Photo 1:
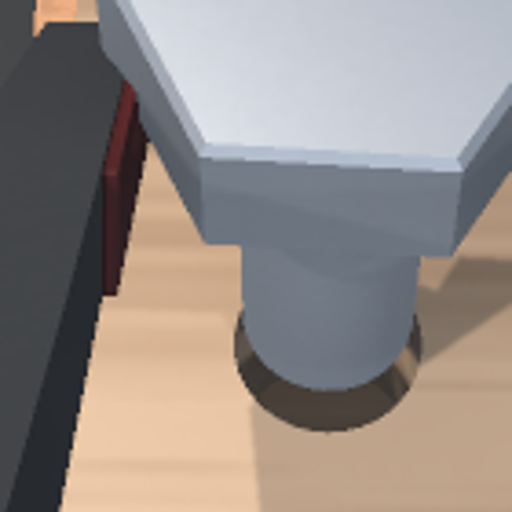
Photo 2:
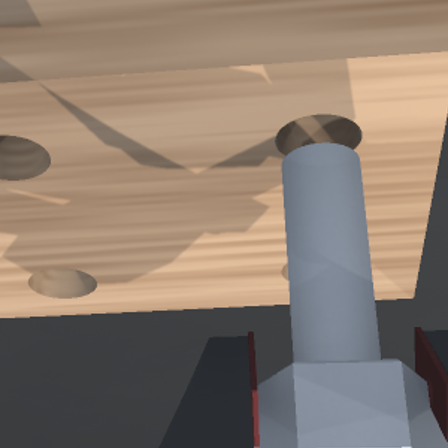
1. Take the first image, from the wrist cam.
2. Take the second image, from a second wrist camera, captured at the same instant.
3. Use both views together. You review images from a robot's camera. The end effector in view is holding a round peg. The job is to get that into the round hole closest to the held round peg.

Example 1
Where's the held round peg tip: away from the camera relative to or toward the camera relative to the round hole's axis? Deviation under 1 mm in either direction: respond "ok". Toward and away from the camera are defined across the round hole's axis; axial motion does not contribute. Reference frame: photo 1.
ok

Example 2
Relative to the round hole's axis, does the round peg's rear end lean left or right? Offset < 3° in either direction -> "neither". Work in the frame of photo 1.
neither

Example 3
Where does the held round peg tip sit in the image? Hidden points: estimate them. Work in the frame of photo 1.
x=328, y=309

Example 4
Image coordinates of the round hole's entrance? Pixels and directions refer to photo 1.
x=327, y=343

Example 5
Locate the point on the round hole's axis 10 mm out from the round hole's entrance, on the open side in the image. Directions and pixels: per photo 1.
x=330, y=281

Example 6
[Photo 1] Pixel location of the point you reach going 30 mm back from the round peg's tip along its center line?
x=337, y=88

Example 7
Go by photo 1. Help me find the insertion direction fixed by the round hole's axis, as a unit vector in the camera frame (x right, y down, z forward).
[0.00, 0.44, 0.90]

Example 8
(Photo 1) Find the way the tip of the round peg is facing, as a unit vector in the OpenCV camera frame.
[0.00, 0.44, 0.90]

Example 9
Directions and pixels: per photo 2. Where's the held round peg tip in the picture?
x=320, y=164

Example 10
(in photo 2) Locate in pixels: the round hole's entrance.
x=318, y=138

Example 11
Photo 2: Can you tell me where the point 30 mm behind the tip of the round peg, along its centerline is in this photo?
x=338, y=373

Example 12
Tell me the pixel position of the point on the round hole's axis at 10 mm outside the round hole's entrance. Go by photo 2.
x=323, y=202

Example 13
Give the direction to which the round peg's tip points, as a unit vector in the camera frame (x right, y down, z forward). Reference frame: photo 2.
[0.00, -0.86, 0.51]

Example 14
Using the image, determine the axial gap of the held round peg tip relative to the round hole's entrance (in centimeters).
0.4 cm

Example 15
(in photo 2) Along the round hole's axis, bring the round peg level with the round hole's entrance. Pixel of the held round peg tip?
x=318, y=142

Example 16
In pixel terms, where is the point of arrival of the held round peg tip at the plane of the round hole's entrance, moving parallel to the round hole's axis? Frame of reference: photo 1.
x=327, y=331
